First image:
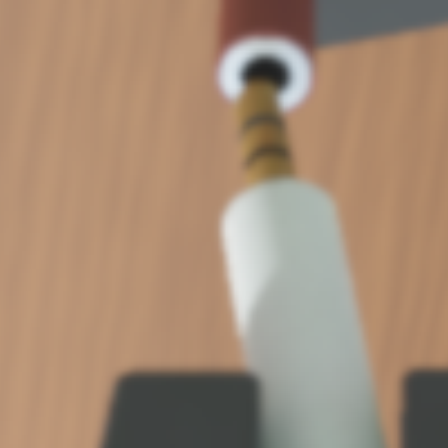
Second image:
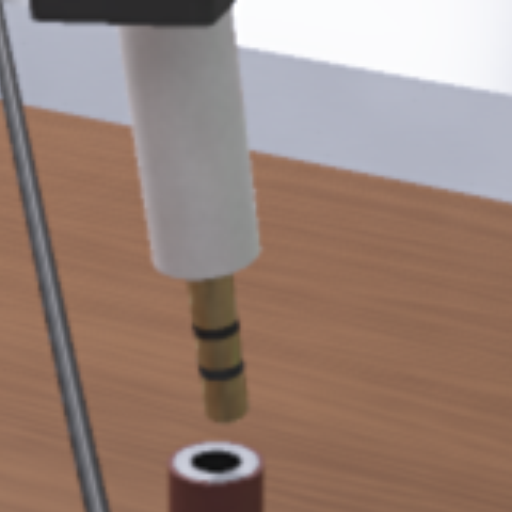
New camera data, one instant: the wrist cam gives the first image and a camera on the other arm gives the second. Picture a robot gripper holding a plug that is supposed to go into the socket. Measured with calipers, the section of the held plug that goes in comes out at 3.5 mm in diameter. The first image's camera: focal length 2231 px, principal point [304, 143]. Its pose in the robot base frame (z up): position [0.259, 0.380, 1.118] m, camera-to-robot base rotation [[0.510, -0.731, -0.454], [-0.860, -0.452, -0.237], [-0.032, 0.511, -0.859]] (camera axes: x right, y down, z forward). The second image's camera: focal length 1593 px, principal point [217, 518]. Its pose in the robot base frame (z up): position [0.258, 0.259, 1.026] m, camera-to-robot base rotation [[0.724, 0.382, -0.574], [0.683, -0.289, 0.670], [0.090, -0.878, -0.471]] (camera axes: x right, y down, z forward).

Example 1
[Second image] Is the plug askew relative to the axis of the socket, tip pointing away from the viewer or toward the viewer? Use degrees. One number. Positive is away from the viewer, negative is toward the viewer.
6.6
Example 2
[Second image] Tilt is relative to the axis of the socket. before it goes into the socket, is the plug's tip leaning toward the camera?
no
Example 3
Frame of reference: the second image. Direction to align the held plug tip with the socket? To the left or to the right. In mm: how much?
0.9 mm left
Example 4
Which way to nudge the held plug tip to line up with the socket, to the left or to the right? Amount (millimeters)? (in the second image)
0.9 mm left
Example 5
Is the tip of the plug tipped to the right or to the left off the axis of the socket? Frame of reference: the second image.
Right
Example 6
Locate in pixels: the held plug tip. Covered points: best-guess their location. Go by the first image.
[256, 95]
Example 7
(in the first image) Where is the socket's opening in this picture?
[265, 76]
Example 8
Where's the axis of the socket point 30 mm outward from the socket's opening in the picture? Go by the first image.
[259, 334]
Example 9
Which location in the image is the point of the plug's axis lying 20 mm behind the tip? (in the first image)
[291, 282]
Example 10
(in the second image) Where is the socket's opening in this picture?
[216, 462]
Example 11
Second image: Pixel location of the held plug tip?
[227, 415]
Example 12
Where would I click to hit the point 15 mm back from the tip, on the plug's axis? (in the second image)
[204, 241]
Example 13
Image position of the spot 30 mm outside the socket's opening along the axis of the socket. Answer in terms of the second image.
[214, 80]
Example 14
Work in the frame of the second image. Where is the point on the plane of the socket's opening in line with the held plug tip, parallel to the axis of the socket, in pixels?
[228, 459]
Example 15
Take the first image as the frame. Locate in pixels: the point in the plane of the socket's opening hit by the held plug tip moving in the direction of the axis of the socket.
[257, 66]
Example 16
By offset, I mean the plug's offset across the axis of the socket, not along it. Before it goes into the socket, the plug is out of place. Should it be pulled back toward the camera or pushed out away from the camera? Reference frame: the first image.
Pushed out
